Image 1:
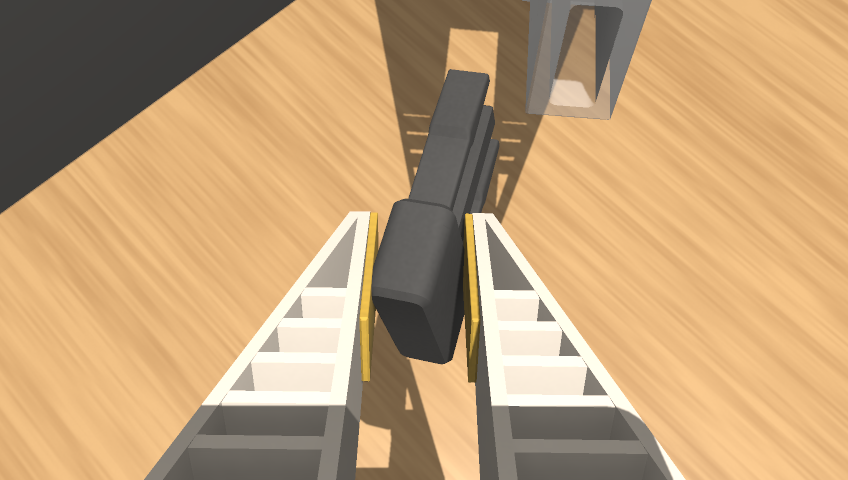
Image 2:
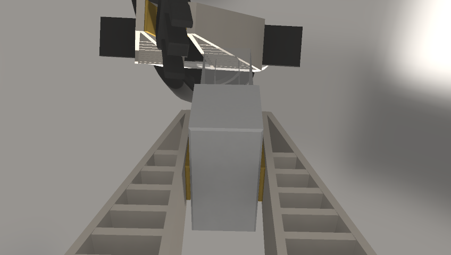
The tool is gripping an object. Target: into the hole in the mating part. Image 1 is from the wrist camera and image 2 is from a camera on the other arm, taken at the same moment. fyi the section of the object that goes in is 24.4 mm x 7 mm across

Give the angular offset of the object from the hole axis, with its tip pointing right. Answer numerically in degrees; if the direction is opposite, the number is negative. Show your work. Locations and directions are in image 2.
Tip at (178, 50)
30 mm back along its center line: (172, 15)
If it were straight, that would be at (185, 17)
The difference has a component of 13.8 px left
At about 2.58 px/mm, that's 13.8 / 2.58 = 5.3 mm
Its rear end leans asin(5.3 / 30) = 10° that way, so its tip points right
=> 10
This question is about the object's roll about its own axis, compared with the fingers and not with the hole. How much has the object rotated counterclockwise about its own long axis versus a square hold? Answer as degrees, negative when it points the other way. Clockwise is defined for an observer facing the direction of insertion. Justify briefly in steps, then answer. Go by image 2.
Across its tip, its midline runs from (168, 49) to (188, 51)
Square in the fingers, that would run from (168, 51) to (188, 50)
So it's rolled about 10° counterclockwise
=> 10
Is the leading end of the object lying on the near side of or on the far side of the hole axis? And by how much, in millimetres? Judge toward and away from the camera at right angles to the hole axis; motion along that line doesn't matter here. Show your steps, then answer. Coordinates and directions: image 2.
Image 2: tip at (178, 50), hole at (226, 90)
Image 1: tip at (475, 110), hole at (583, 60)
Let g be the gap along the axis, d the offset away from image 2's camera, and s the offset to the right in image 2
s ≈ -18.1 mm
In image 2 it looks 13.0 mm out along the axis: 0.5 g - 0.86 d - 0.1 s = 13.0
In image 1 it looks 8.1 mm out along the axis: 0.78 g - 0.62 d + 0.03 s = 8.1
Solving: g = 1.4 mm, d = -12.2 mm
=> 12.2 mm to the near side
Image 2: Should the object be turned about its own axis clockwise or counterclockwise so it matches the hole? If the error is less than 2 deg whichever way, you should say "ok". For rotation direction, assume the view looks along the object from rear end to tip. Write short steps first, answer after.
Across its tip, its midline runs from (168, 49) to (188, 51)
Matched to the hole, that would run from (168, 51) to (188, 50)
So it's rolled about 10° counterclockwise
=> Clockwise
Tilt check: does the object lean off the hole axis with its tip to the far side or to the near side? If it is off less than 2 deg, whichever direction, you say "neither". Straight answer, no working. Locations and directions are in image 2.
neither
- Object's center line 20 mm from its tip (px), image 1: (447, 207)
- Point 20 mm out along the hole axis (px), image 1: (582, 164)
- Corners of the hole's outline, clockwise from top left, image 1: (571, 3), (625, 7), (593, 108), (547, 104)
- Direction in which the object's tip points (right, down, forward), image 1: [0.26, -0.87, 0.41]
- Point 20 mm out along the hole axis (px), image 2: (227, 64)
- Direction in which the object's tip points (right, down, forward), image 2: [0.16, 0.59, -0.79]
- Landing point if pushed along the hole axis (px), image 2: (178, 52)
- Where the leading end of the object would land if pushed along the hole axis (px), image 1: (475, 103)
